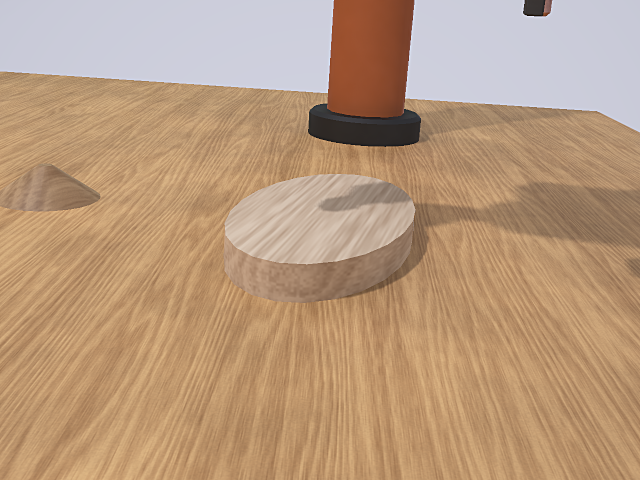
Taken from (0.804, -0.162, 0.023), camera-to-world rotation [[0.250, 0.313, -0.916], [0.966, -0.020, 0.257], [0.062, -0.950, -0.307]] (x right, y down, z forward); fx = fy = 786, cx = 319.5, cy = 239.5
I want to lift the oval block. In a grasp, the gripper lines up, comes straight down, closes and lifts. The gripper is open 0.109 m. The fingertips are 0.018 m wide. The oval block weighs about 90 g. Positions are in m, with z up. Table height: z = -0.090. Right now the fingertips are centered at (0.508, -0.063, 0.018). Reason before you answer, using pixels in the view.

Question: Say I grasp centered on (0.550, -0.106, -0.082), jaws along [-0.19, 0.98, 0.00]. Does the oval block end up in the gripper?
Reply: Open fingertips: (122, 310) and (407, 277)
Their height above the table: 0.008 m
Way in: clear.
The fingers overlap it by 0.007 m from their tips.
They only catch its edge, so the first finger pushes it aside.
Answer: No
